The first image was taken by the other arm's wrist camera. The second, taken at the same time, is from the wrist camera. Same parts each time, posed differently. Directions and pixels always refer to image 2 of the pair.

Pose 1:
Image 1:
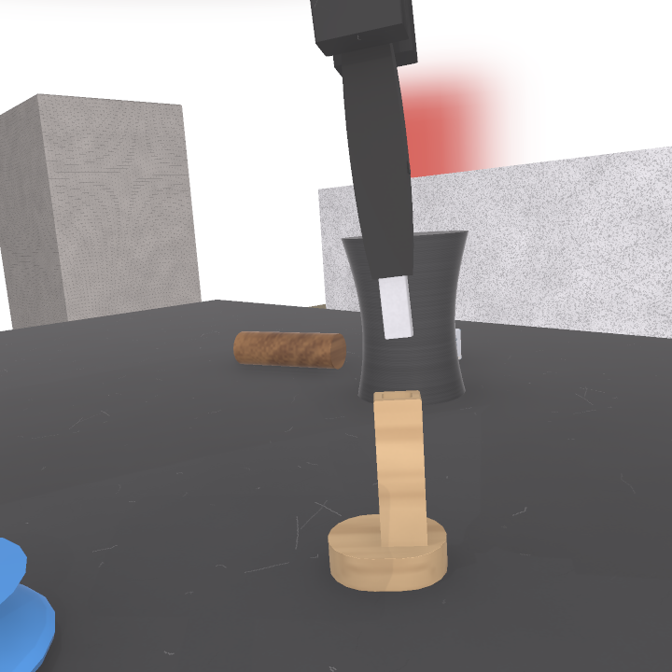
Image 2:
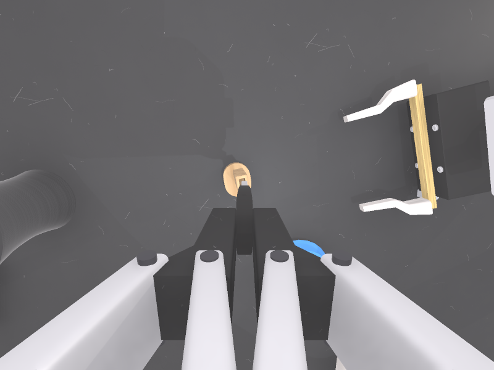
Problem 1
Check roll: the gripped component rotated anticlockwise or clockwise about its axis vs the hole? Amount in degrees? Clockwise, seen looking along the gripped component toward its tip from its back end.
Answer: 9.7 degrees clockwise

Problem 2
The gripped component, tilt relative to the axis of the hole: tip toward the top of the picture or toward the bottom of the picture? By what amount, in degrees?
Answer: 4.5 degrees up

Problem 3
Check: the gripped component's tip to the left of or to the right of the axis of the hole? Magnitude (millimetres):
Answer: 0.1 mm left

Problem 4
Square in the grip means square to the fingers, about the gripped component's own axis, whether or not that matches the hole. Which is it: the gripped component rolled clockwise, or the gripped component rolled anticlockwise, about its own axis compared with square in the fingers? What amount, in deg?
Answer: 0.0 degrees

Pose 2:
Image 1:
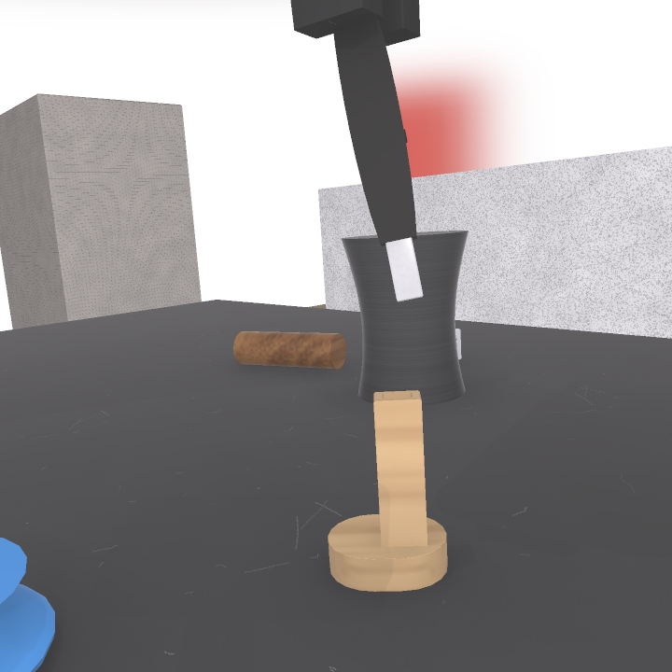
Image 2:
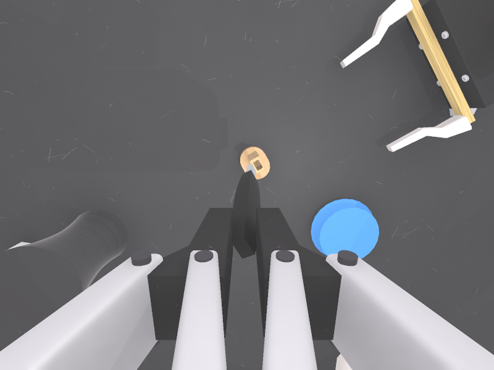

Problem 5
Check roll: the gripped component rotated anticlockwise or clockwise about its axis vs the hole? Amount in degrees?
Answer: 2.5 degrees clockwise

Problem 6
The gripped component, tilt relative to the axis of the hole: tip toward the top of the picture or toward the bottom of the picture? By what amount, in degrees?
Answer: 12.6 degrees up

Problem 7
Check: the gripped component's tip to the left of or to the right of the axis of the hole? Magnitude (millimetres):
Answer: 6.2 mm left

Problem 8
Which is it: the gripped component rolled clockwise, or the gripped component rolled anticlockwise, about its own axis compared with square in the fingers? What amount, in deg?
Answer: 27.7 degrees anticlockwise

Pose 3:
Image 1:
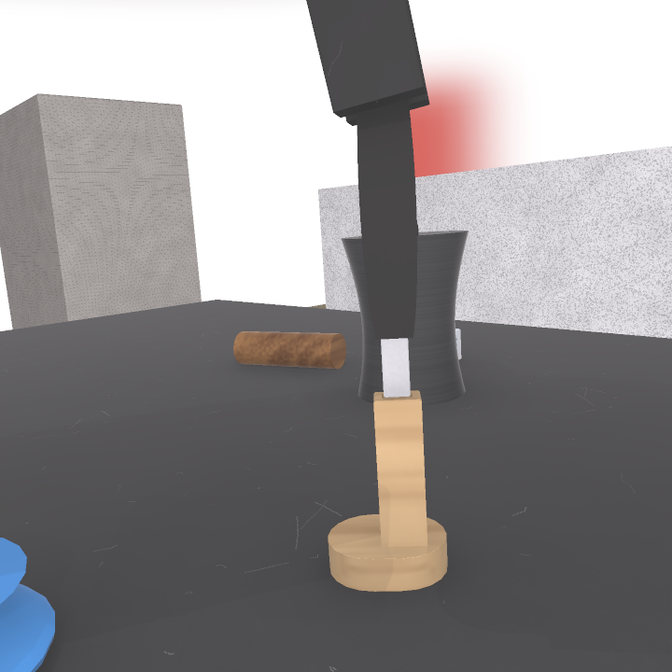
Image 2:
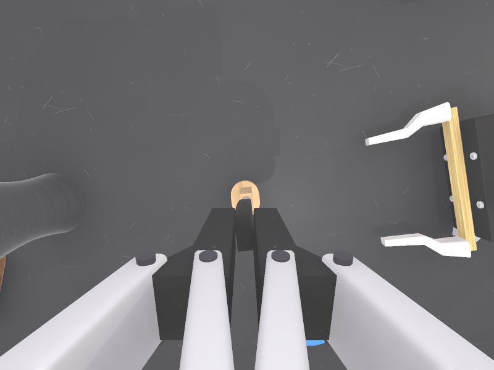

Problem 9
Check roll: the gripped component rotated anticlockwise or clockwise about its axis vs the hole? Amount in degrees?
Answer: 0.0 degrees

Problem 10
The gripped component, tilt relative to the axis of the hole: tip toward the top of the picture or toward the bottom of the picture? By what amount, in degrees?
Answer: 0.0 degrees

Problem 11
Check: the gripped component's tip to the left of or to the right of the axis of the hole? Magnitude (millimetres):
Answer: 0.0 mm

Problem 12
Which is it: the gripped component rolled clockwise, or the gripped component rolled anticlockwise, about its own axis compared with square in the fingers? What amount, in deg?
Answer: 6.6 degrees anticlockwise
